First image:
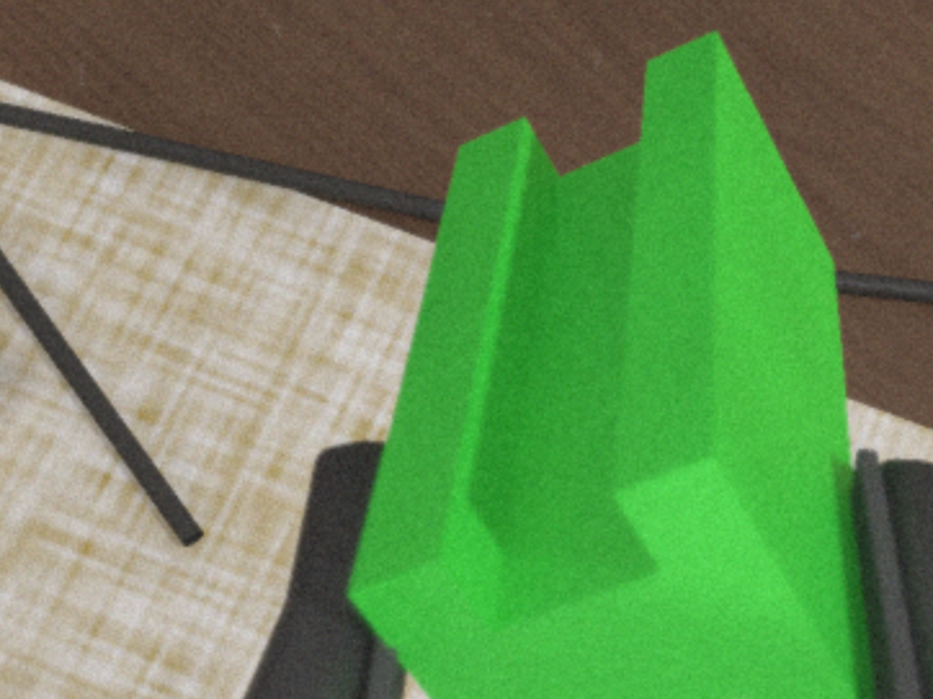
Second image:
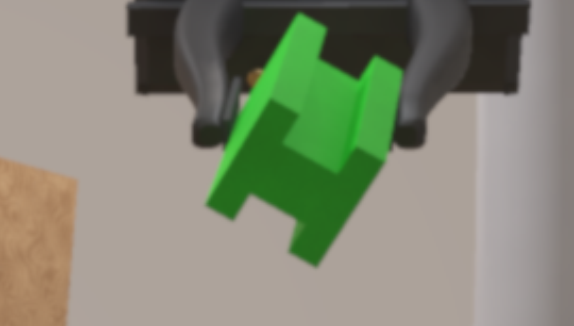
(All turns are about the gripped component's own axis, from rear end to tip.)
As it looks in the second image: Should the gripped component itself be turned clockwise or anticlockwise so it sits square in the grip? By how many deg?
Anticlockwise, 29°

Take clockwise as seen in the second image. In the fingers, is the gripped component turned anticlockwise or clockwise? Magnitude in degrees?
Clockwise, 29°

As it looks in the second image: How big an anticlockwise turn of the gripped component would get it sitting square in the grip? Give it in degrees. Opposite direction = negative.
+29

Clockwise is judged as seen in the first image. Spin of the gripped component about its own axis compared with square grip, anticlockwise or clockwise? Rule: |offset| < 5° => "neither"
Anticlockwise
